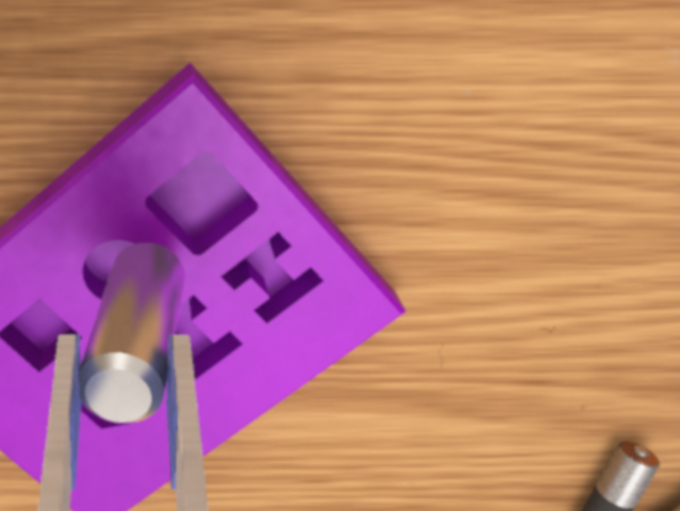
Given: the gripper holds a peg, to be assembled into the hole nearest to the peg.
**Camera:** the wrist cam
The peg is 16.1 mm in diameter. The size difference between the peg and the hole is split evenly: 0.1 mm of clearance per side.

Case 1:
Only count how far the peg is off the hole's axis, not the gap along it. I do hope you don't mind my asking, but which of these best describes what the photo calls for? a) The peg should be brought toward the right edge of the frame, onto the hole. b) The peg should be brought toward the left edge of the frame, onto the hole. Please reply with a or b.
b

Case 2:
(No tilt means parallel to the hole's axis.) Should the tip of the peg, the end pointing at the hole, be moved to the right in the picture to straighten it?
No

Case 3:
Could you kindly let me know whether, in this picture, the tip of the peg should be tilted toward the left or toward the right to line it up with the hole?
The tip should be tilted toward the left.

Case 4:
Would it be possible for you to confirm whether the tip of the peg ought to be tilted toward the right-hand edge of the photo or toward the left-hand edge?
It ought to be tilted toward the left-hand edge.

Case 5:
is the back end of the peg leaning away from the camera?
yes

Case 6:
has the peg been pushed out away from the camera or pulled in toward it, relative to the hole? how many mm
pulled in toward the camera, 4.7 mm

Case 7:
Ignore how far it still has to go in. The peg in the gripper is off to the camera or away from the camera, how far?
To the camera, 4.7 mm.
